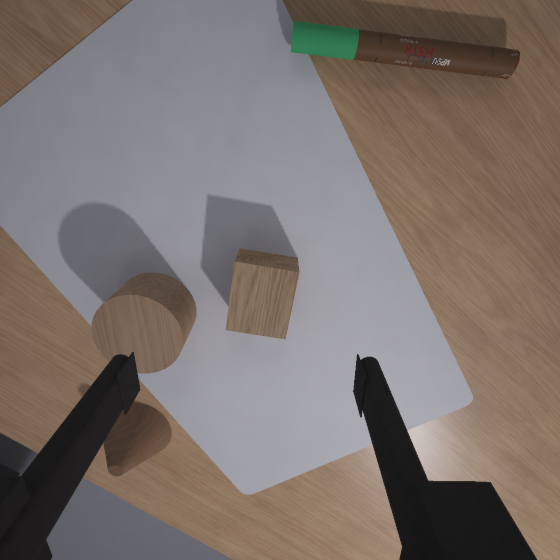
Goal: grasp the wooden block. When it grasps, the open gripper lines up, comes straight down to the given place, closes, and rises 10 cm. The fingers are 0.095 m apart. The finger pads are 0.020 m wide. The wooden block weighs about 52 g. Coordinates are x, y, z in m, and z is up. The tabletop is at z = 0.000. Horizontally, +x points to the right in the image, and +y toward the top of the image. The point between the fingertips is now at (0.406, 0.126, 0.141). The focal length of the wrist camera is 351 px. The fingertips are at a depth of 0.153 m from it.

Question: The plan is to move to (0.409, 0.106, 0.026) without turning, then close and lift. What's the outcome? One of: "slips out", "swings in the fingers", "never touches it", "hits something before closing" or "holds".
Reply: holds
